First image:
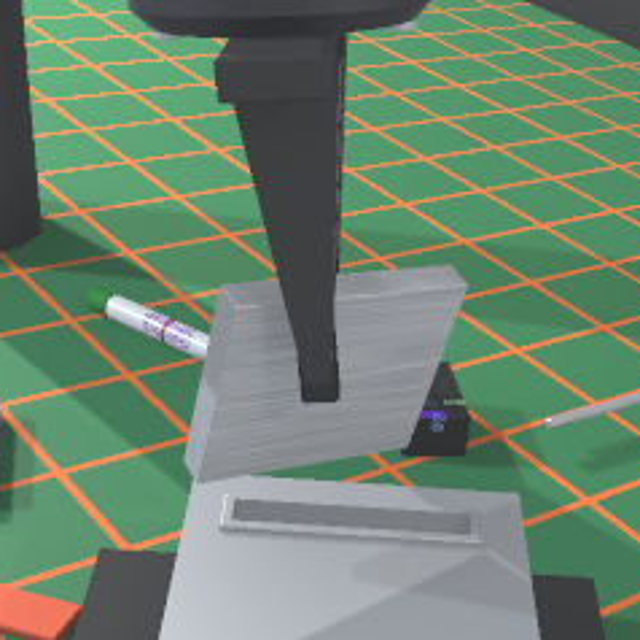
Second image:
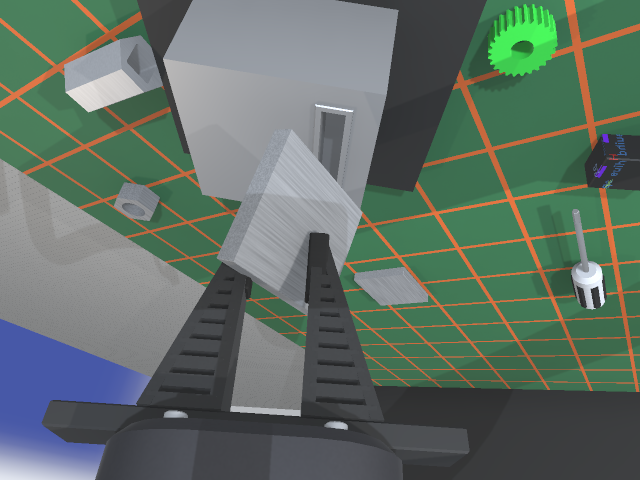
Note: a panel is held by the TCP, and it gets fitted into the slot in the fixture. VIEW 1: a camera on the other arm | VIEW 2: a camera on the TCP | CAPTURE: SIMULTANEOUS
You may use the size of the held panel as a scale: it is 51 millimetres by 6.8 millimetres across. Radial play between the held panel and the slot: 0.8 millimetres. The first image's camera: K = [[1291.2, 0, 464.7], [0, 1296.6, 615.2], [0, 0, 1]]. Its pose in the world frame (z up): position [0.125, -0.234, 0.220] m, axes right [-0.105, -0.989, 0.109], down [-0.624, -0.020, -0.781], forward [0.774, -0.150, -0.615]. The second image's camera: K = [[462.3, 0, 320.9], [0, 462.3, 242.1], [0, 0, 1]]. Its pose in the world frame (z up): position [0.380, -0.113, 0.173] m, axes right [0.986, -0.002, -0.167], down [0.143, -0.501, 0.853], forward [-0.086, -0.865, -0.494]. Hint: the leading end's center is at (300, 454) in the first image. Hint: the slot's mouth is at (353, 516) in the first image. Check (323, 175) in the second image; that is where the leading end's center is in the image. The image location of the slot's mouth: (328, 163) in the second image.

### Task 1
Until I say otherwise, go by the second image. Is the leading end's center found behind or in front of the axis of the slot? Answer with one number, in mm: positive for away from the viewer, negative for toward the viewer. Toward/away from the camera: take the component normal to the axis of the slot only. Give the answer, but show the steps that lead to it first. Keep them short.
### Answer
The second image: leading end at (323, 175), slot at (328, 163)
The first image: leading end at (300, 454), slot at (353, 516)
Let g be the gap along the axis, d the offset away from the second image's camera, and s the offset to the right in the second image
s ≈ -0.8 mm
In the second image it looks 4.1 mm out along the axis: 0.77 g + 0.63 d = 4.1
In the first image it looks -12.1 mm across the axis (right is positive): 1.0 d + 0.05 s = -12.1
Solving: g = 15.2 mm, d = -12.1 mm
So: -12.1

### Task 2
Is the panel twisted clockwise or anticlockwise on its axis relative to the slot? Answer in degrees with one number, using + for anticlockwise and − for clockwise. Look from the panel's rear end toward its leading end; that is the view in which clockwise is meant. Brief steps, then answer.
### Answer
Across its leading end, its midline runs from (315, 174) to (331, 175)
Matched to the slot, that would run from (314, 172) to (332, 178)
So it's rolled about 31° anticlockwise
So: +31

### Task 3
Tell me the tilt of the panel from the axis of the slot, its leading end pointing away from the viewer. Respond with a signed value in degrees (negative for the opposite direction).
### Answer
-12

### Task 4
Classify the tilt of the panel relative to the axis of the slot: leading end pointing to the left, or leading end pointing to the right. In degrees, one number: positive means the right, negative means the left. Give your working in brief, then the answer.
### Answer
Leading end at (323, 175)
30 mm back along its center line: (292, 253)
If it were straight, that would be at (307, 249)
The difference has a component of 14.8 px to the left
At about 3.13 px/mm, that's 14.8 / 3.13 = 4.7 mm
Its rear end leans asin(4.7 / 30) = 9° that way, so its leading end points to the right
So: +9

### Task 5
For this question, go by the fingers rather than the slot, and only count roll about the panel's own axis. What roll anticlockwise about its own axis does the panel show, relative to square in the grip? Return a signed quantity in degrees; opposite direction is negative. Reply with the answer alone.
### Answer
+34
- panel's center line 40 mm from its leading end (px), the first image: (345, 302)
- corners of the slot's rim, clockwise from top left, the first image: (234, 498), (469, 513), (471, 535), (231, 519)
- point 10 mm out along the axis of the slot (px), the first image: (355, 478)
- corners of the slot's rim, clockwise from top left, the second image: (321, 111), (345, 115), (333, 204), (314, 200)
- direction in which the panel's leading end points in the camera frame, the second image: [0.34, -0.89, 0.30]
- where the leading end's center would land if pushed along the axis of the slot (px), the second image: (330, 142)
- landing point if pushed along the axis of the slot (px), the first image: (298, 513)
